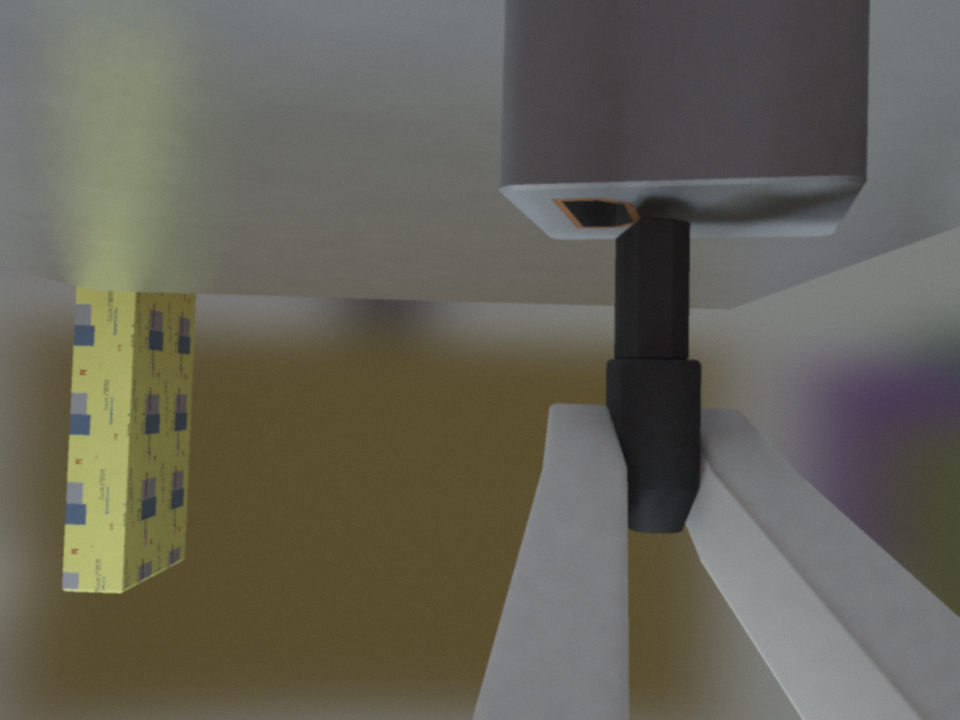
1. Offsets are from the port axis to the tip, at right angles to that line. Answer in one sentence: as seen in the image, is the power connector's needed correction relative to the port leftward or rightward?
Its needed correction is leftward.

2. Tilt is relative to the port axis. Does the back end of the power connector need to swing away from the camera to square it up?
No

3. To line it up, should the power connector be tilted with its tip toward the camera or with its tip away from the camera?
Tilt it 2° with its tip away from the camera.

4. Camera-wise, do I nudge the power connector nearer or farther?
farther
